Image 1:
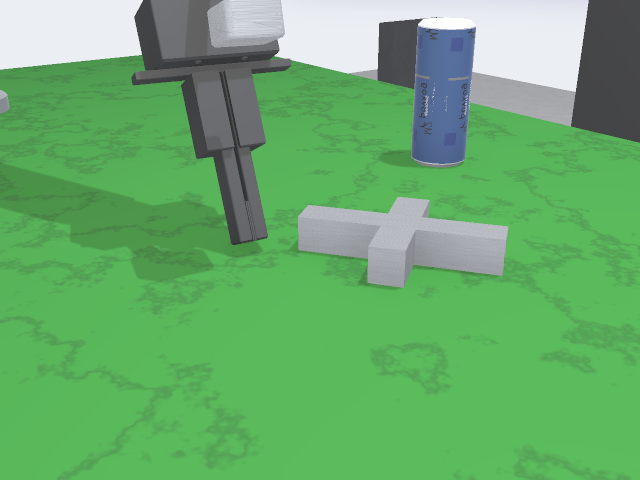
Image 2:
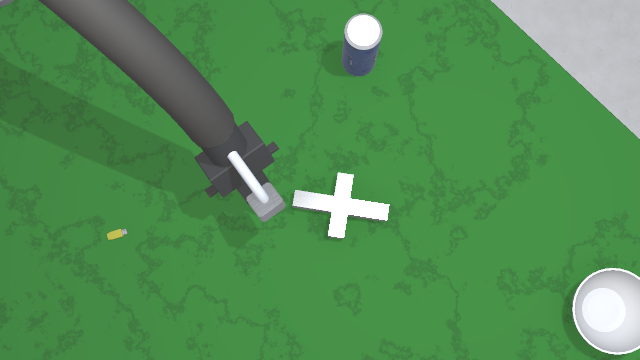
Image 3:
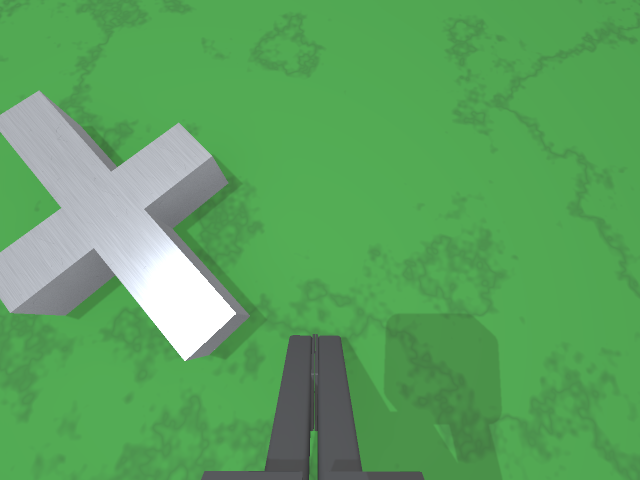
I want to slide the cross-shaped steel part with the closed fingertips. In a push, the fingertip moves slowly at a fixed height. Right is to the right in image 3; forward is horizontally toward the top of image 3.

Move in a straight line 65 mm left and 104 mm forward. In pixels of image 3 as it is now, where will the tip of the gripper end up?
(191, 143)

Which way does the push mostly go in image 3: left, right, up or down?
up

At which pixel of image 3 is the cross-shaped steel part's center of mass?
(122, 219)

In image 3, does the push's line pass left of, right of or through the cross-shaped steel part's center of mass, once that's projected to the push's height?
Right of it

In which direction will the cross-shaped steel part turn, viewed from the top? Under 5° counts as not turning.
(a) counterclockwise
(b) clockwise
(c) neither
a
